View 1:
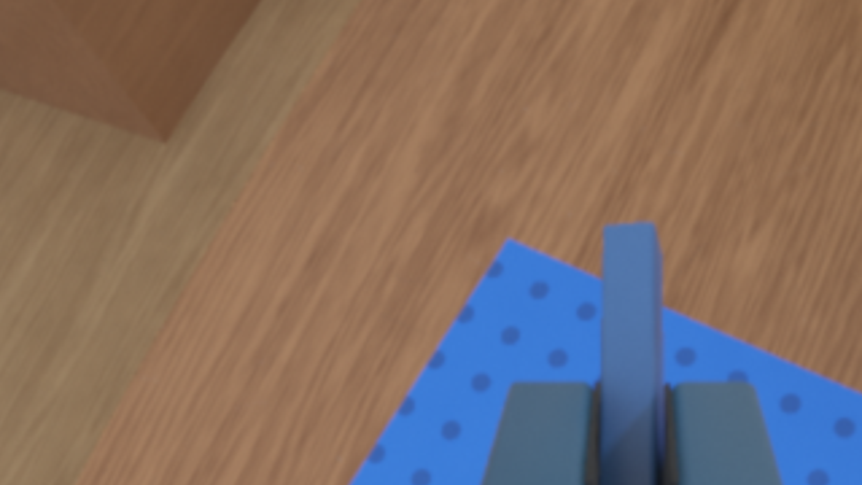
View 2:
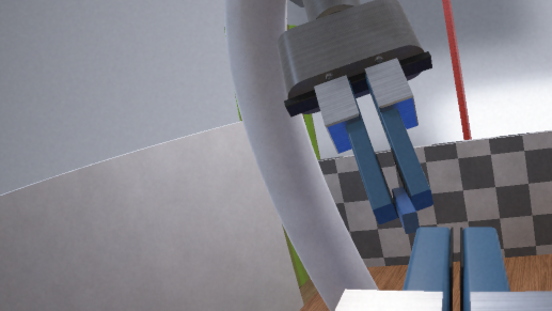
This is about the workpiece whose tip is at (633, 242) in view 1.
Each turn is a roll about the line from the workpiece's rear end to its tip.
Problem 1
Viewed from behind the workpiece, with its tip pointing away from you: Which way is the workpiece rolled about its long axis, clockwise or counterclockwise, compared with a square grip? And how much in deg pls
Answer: counterclockwise, 9 degrees
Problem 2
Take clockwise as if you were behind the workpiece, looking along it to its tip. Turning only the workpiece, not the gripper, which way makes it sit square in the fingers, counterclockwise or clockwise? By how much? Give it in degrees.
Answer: clockwise, 9 degrees
